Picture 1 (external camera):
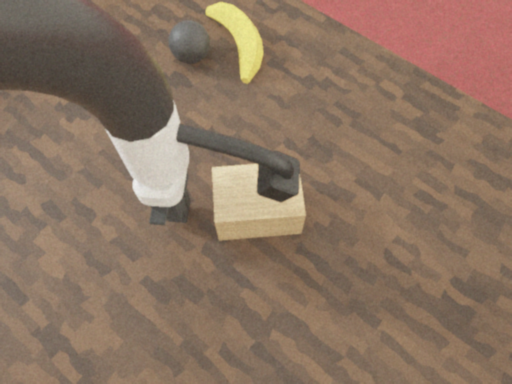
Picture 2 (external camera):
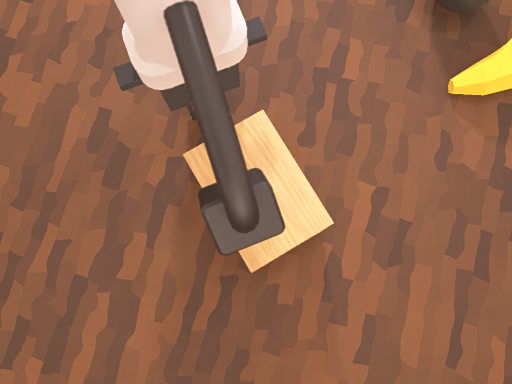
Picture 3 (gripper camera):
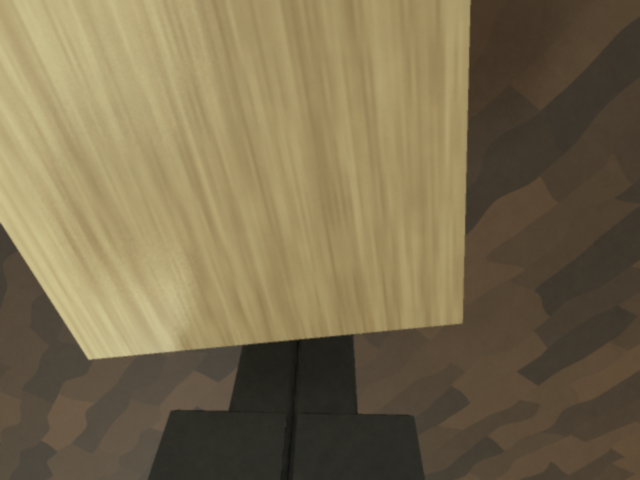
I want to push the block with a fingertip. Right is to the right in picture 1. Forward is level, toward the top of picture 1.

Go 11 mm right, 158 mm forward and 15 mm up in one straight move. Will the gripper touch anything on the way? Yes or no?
No
